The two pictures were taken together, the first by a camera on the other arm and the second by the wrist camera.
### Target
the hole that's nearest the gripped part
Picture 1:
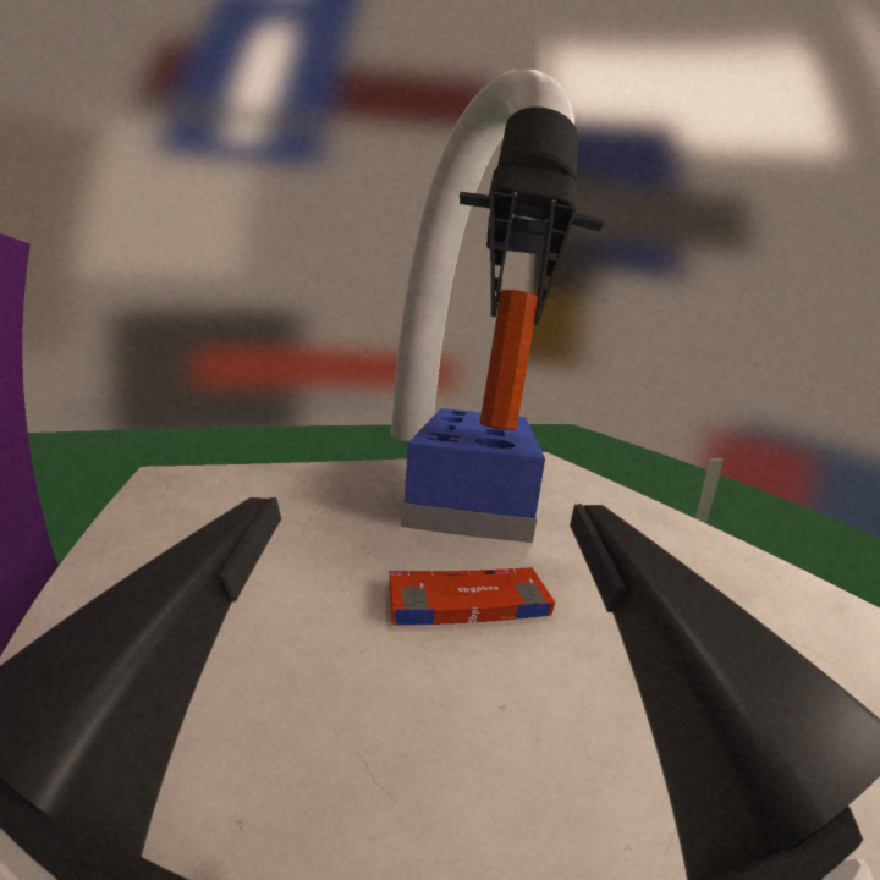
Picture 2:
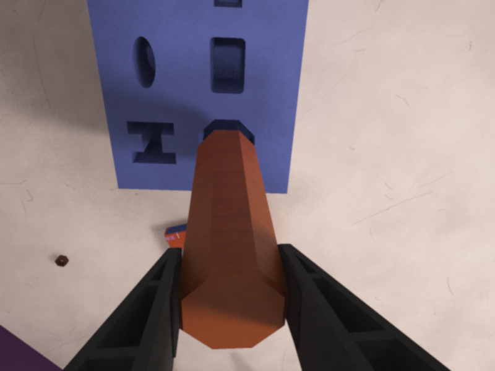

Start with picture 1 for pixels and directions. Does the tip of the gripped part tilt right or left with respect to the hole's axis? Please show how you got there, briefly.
Tip at (497, 426)
50 mm back along its center line: (508, 364)
If it were straight, that would be at (504, 363)
The difference has a component of 3.9 px right
At about 1.28 px/mm, that's 3.9 / 1.28 = 3.0 mm
Its rear end leans asin(3.0 / 50) = 3° that way, so its tip points left
Answer: Left
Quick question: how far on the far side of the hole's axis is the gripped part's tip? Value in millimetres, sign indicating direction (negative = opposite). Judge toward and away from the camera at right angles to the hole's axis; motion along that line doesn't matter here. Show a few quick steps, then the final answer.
Picture 1: tip at (497, 426), hole at (495, 443)
Picture 2: tip at (226, 155), hole at (226, 146)
Let g be the gap along the axis, d the offset away from picture 1's camera, and s the offset to the right in picture 1
s ≈ 0.5 mm
In picture 1 it looks 13.4 mm out along the axis: 0.97 g + 0.22 d = 13.4
In picture 2 it looks 5.0 mm out along the axis: 0.42 g - 0.9 d - 0.05 s = 5.0
Solving: g = 13.6 mm, d = 0.8 mm
Answer: 0.8
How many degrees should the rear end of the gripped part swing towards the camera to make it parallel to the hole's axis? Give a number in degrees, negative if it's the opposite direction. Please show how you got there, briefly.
If it were straight, the gripped part would be seen about 80° from end-on
It's seen about 83° from end-on
Its rear end leans 83 - 80 = 3° farther from the camera, so its tip points closer to the camera
Answer: 3
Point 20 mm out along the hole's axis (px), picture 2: (224, 162)
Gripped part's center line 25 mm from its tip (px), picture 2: (227, 176)
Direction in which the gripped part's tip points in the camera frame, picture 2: [-0.07, -0.46, 0.88]
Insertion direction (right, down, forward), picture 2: [-0.01, -0.51, 0.86]
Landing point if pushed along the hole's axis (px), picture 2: (227, 144)
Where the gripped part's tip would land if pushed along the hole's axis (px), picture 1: (495, 443)
